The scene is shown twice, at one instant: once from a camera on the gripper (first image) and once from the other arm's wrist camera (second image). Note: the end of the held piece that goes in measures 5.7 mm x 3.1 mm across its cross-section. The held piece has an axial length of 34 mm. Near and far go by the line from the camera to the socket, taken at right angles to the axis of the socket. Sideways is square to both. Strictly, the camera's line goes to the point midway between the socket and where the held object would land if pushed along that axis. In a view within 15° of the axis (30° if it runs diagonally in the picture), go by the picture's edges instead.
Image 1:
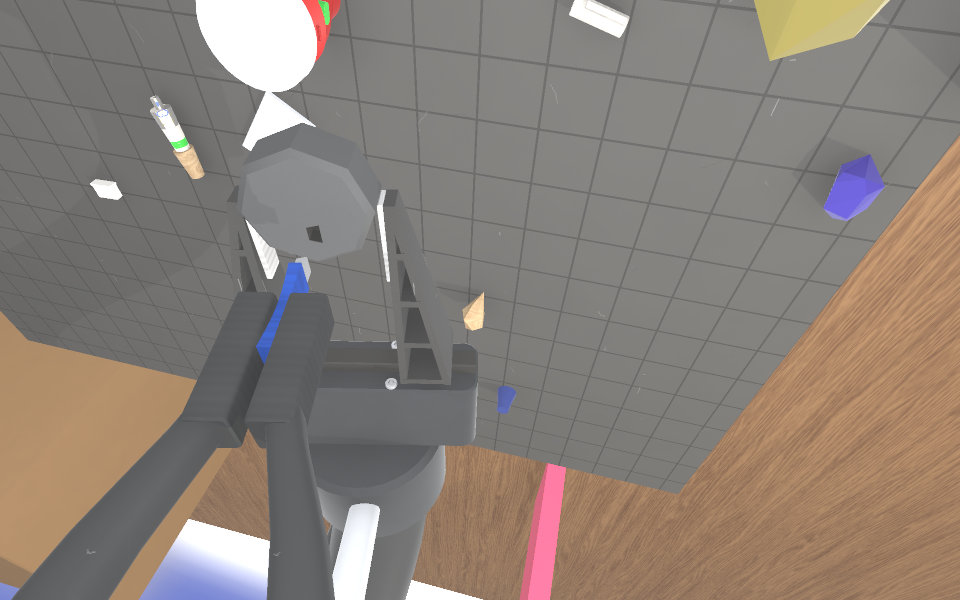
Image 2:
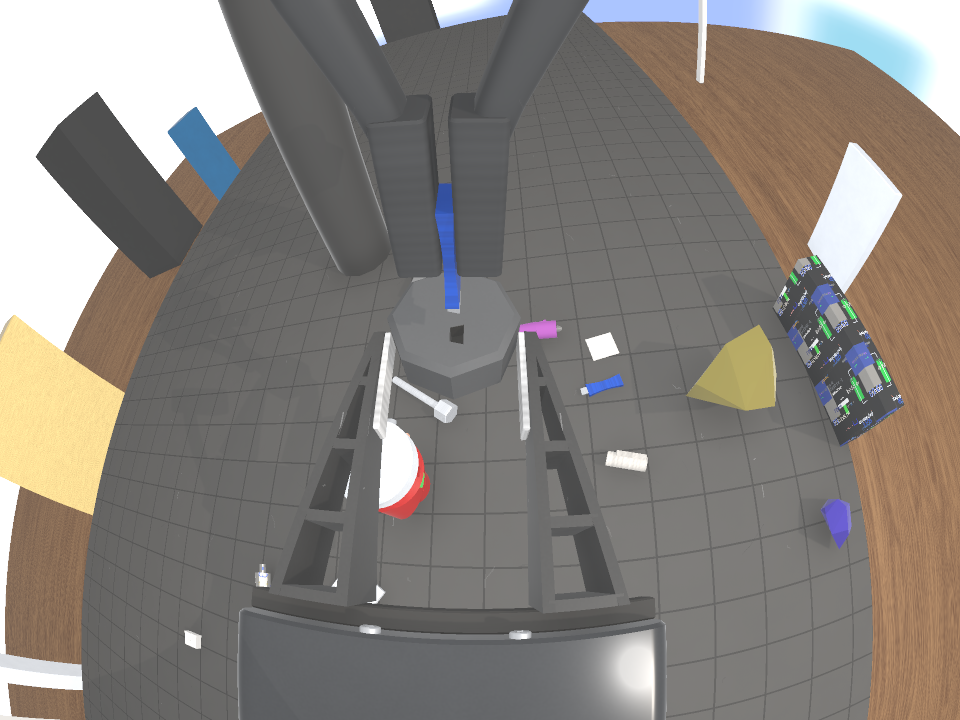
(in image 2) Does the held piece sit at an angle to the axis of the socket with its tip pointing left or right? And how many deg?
0°

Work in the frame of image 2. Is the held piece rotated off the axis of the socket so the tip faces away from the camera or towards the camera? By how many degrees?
0°

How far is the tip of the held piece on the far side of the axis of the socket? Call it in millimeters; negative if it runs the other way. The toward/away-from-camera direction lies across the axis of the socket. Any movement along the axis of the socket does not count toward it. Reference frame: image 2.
0.0
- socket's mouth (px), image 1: [314, 234]
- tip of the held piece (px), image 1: [303, 263]
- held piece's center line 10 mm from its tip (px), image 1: [294, 288]
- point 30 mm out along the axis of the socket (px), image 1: [288, 306]
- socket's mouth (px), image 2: [456, 334]
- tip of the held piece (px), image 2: [454, 305]
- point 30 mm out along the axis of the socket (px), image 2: [450, 259]
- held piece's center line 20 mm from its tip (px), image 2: [449, 249]
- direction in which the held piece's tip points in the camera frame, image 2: [0.00, 0.51, 0.86]
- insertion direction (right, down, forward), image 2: [0.00, 0.51, 0.86]
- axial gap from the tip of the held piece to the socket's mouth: 13.3 mm
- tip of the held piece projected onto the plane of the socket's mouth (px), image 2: [456, 334]
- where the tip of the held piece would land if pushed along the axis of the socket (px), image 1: [314, 234]
